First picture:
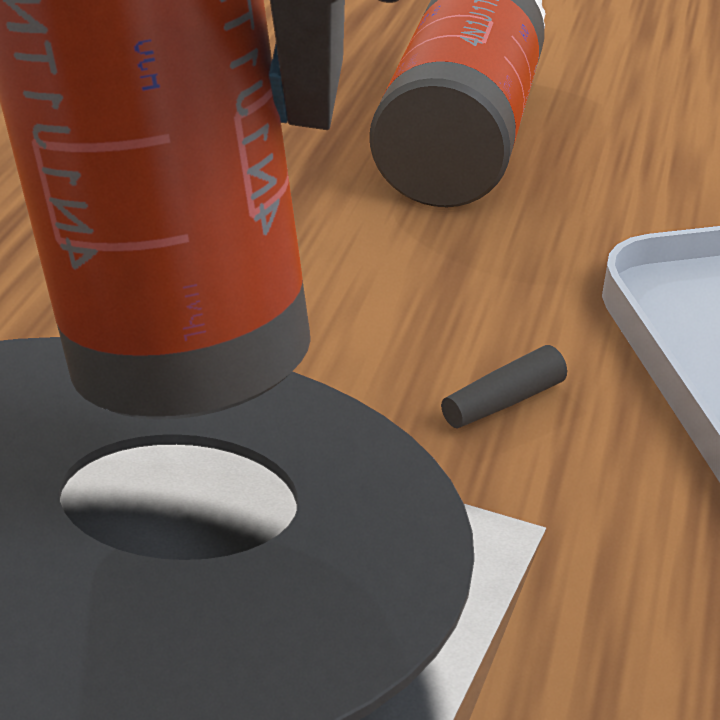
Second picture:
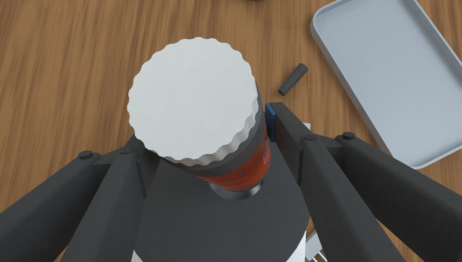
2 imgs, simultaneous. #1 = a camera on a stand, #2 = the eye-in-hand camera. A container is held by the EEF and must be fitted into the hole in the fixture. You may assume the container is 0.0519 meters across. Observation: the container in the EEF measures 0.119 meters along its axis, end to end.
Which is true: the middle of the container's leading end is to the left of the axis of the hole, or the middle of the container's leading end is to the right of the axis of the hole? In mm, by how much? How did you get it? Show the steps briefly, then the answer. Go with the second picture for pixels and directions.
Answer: Leading end at [238, 158], hole at [235, 170]
Gap along the axis ≈ 34.5 mm
Pushed straight in, it lands at [236, 171]
Its miss has a component of 1.3 px to the right
Scale that way ≈ 1.09 px/mm
Offset = 1.3 / 1.09 = 1.2 mm
Final answer: 1.2 mm right

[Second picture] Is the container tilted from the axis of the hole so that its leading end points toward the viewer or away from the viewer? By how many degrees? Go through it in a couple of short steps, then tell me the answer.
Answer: Leading end at [238, 158]
50 mm back along its center line: [225, 142]
If it were straight, that would be at [241, 132]
The difference has a component of 11.0 px toward the viewer
At about 1.48 px/mm, that's 11.0 / 1.48 = 7.4 mm
Its rear end leans asin(7.4 / 50) = 9° that way, so its leading end points away from the viewer
Final answer: 9 degrees away

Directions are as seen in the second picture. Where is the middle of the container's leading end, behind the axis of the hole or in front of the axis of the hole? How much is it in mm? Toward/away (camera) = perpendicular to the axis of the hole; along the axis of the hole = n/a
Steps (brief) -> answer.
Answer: The second picture: leading end at [238, 158], hole at [235, 170]
The first picture: leading end at [192, 358], hole at [180, 492]
Let g be the gap along the axis, d the offset away from the second picture's camera, and s the offset to the right in the second picture
s ≈ 1.2 mm
In the second picture it looks 9.4 mm out along the axis: 0.29 g + 0.96 d - 0.01 s = 9.4
In the first picture it looks 28.8 mm out along the axis: 0.85 g + 0.48 d - 0.21 s = 28.8
Solving: g = 34.5 mm, d = -0.6 mm
Final answer: 0.6 mm in front

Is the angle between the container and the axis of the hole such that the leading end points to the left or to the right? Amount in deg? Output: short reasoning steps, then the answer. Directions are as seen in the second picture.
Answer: Leading end at [238, 158]
50 mm back along its center line: [225, 142]
If it were straight, that would be at [241, 132]
The difference has a component of 14.1 px to the left
At about 1.61 px/mm, that's 14.1 / 1.61 = 8.8 mm
Its rear end leans asin(8.8 / 50) = 10° that way, so its leading end points to the right
Final answer: 10 degrees right
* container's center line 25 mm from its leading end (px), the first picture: [172, 254]
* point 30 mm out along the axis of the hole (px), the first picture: [187, 374]
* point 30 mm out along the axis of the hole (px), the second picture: [236, 159]
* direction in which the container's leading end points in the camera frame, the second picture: [0.18, 0.30, 0.94]
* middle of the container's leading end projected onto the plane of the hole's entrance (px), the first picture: [184, 494]

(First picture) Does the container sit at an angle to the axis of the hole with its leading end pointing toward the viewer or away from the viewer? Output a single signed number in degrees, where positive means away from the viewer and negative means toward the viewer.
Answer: +4

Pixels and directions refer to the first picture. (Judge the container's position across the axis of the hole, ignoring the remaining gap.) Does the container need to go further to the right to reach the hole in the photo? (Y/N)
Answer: N

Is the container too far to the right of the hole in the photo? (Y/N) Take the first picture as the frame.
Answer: Y
